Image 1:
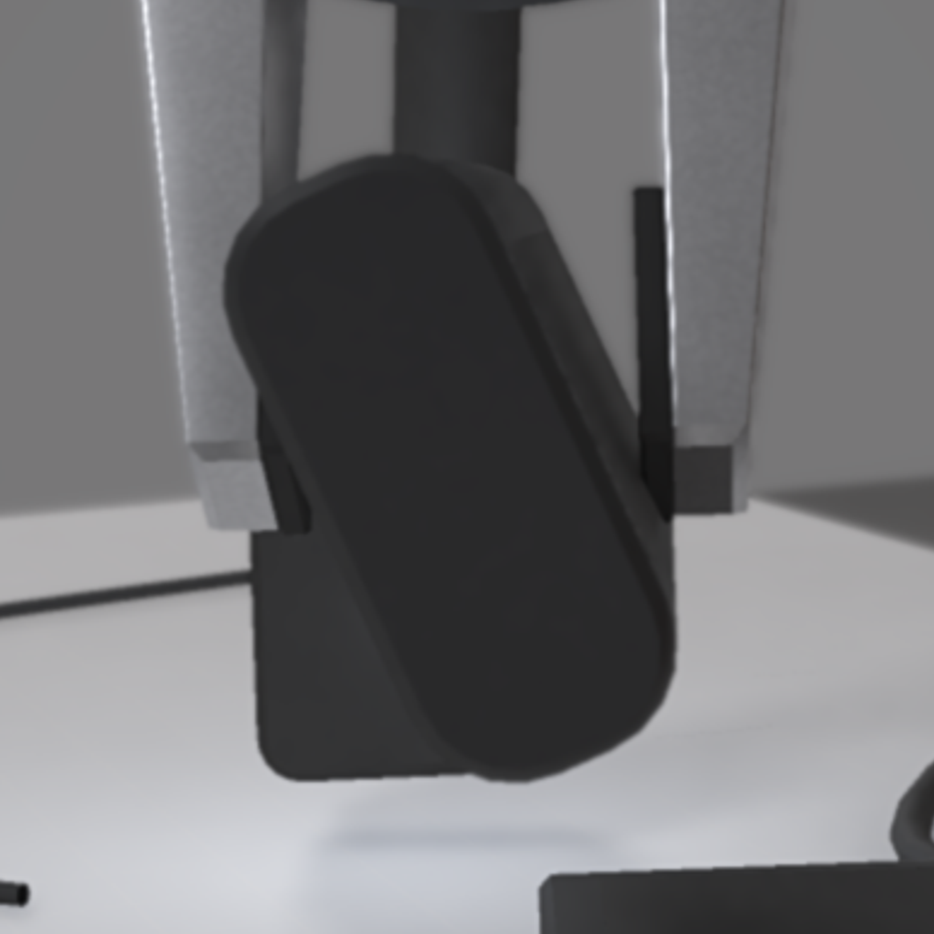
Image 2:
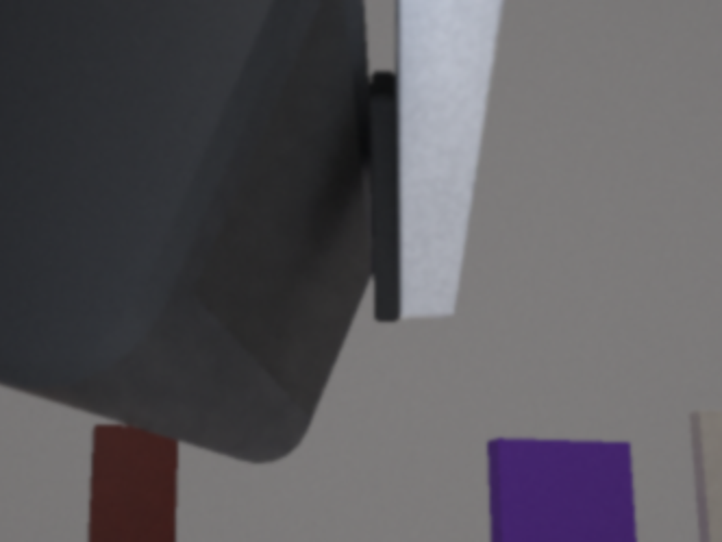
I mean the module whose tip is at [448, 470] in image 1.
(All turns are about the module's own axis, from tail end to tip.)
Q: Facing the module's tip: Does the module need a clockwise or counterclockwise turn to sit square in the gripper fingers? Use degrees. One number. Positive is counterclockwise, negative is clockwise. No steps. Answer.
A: -22.7
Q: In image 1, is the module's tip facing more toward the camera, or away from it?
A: Toward
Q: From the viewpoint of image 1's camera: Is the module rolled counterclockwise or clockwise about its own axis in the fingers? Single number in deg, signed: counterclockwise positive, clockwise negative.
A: +22.7
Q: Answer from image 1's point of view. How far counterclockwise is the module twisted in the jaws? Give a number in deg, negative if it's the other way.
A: +22.7
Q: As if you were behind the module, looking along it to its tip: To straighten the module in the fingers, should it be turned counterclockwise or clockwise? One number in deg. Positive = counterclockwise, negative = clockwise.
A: +22.7
